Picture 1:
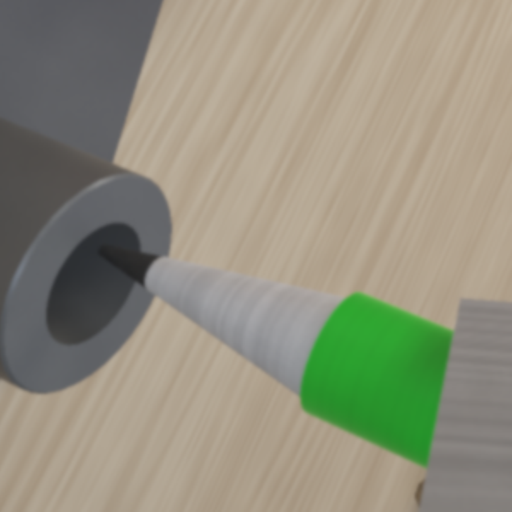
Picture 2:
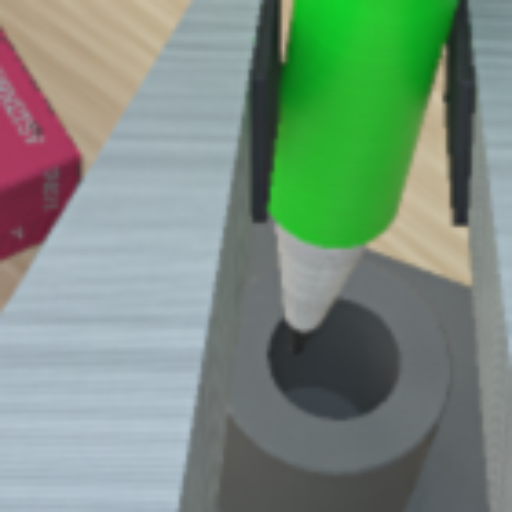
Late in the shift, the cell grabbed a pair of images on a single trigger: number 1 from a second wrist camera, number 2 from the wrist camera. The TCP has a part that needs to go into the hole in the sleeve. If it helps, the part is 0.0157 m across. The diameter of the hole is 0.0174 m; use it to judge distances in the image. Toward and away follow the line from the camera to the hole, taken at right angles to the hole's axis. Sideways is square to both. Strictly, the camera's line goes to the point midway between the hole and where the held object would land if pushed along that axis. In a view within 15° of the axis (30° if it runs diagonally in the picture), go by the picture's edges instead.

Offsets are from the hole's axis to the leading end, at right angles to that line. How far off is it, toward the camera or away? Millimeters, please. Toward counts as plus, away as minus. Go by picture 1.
+2.8 mm
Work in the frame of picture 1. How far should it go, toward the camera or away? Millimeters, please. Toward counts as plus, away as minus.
-2.8 mm
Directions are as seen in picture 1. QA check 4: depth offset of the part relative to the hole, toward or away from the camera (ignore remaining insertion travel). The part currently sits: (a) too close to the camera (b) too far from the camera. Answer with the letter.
a
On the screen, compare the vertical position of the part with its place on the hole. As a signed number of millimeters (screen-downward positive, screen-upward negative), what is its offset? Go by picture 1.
-4.3 mm
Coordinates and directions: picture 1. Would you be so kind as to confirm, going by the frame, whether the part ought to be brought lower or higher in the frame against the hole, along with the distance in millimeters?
Lower, 4.3 mm
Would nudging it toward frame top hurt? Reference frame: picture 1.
Yes
